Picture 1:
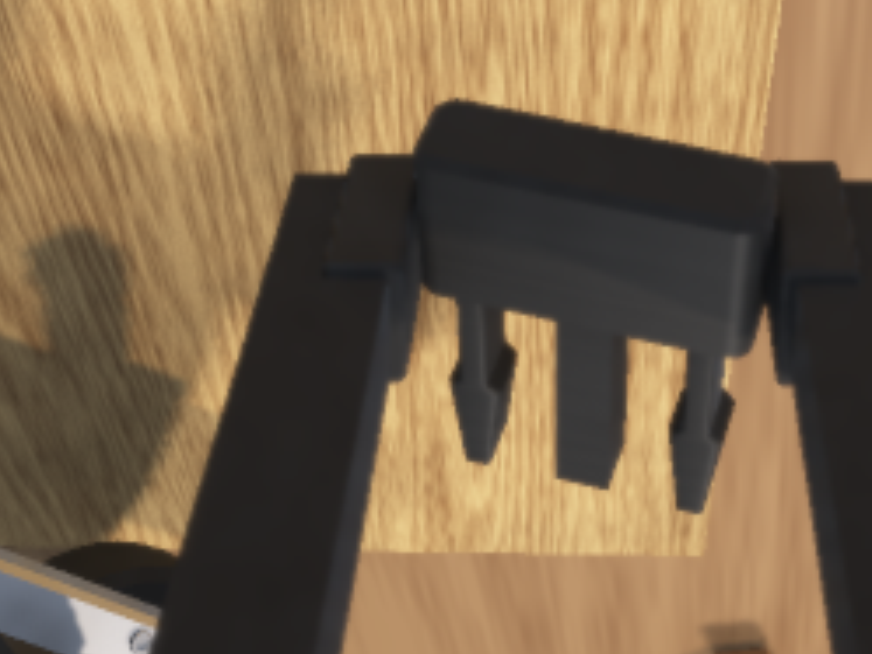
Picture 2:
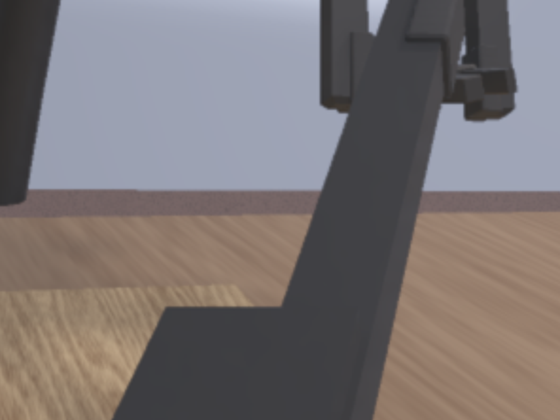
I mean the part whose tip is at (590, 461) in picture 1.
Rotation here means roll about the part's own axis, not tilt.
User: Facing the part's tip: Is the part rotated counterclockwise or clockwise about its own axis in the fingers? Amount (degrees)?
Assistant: Counterclockwise, 15°

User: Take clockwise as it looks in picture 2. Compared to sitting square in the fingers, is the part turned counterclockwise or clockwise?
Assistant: Counterclockwise

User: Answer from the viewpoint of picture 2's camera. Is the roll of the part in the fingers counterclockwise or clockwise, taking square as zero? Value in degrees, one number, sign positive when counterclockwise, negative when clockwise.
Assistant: +15

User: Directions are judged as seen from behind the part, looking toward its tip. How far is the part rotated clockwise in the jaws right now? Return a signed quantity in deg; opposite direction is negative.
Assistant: +15

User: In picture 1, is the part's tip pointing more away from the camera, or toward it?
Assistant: Away
